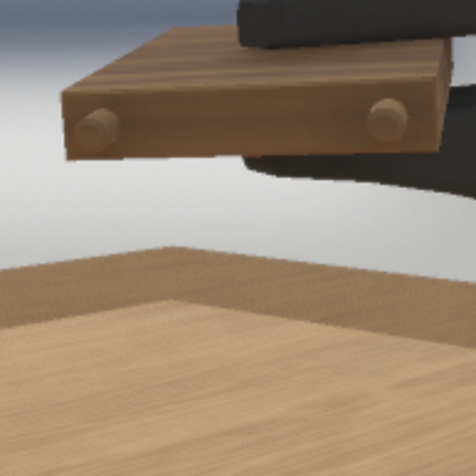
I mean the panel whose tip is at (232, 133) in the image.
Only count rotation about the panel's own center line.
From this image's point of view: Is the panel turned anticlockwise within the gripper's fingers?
Yes
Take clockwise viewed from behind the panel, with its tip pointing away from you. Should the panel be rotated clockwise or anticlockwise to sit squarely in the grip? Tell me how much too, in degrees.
Anticlockwise, 2°
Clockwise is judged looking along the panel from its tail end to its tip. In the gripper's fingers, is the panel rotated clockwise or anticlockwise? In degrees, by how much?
Clockwise, 2°
